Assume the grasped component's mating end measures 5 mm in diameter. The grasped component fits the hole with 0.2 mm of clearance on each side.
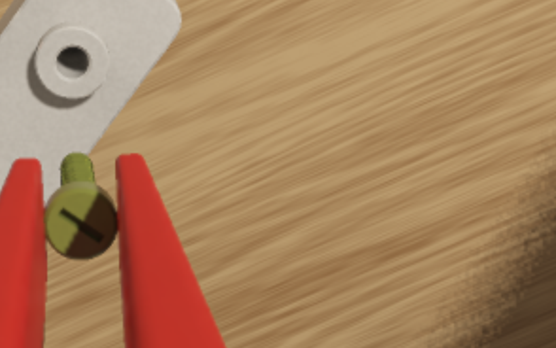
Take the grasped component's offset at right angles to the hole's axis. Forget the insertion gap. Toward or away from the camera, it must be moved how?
Toward the camera

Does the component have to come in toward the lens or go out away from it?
in

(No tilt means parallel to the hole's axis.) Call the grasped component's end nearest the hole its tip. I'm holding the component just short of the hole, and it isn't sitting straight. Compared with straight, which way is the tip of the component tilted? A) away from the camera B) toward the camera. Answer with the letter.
A

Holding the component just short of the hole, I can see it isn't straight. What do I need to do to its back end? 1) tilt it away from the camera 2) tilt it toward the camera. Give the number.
1
